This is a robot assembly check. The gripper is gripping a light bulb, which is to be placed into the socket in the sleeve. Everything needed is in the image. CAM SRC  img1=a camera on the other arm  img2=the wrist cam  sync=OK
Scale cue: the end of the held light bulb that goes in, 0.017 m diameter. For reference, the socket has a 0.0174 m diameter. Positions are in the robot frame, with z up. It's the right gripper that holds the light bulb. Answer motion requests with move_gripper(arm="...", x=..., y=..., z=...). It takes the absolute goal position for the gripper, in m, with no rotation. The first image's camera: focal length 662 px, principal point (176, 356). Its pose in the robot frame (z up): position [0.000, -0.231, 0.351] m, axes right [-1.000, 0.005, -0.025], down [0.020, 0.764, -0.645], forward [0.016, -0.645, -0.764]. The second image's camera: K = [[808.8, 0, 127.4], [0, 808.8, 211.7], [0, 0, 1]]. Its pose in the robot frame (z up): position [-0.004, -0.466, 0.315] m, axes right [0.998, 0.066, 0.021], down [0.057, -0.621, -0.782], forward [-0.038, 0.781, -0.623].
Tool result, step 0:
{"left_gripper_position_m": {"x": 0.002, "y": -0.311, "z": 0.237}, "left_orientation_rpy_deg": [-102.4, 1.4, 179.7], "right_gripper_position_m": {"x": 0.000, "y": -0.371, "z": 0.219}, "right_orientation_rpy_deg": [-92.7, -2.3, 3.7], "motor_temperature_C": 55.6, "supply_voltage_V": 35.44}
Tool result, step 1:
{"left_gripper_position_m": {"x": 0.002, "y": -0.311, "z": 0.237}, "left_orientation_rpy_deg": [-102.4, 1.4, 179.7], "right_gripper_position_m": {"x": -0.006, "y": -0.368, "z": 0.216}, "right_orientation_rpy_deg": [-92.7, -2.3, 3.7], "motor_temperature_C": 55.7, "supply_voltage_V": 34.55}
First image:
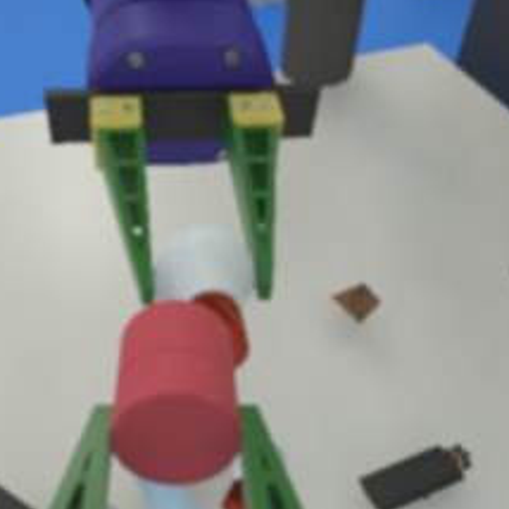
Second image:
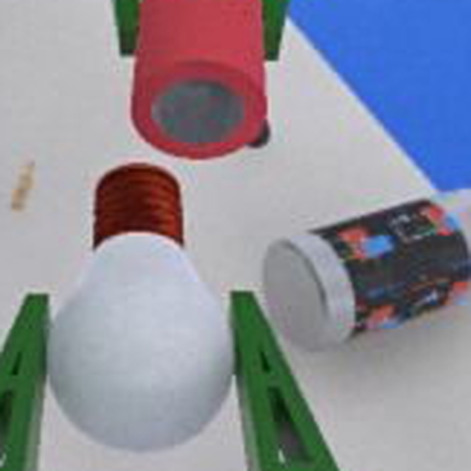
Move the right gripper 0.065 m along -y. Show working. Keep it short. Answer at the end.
Now at {"x": -0.006, "y": -0.368, "z": 0.216}
Move by {"x": 0.000, "y": -0.065, "z": 0.000}
x: -0.006 + 0.000 = -0.006
y: -0.368 - 0.065 = -0.433
z: 0.216 + 0.000 = 0.216
Final answer: move_gripper(arm="right", x=-0.006, y=-0.433, z=0.216)
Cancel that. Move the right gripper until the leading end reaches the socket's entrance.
move_gripper(arm="right", x=0.005, y=-0.359, z=0.229)
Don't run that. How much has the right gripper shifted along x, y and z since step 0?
{"x": -0.006, "y": 0.003, "z": -0.003}
